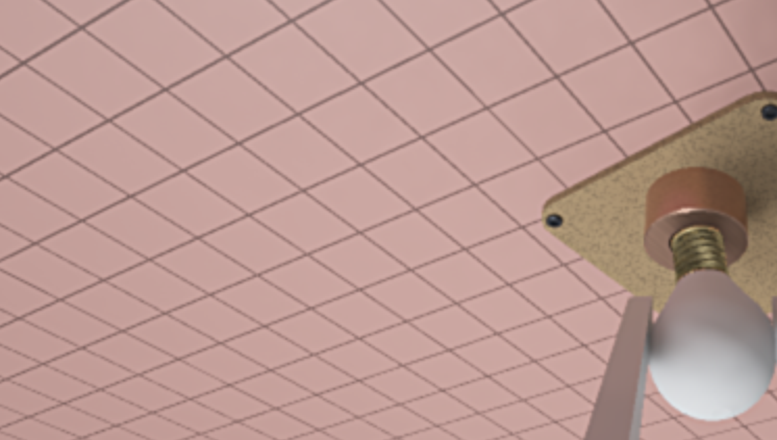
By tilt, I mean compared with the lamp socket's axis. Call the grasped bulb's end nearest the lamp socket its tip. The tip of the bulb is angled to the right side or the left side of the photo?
It is angled to the left side.
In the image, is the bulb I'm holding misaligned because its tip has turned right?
No
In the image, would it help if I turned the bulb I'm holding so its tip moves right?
Yes
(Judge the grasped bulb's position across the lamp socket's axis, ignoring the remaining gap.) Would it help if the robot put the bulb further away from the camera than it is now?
Yes
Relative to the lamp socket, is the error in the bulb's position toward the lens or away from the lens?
Toward the lens
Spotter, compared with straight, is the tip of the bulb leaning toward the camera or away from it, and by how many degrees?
Toward the camera, 2°
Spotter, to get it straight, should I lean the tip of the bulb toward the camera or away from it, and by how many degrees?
Away from the camera, 2°
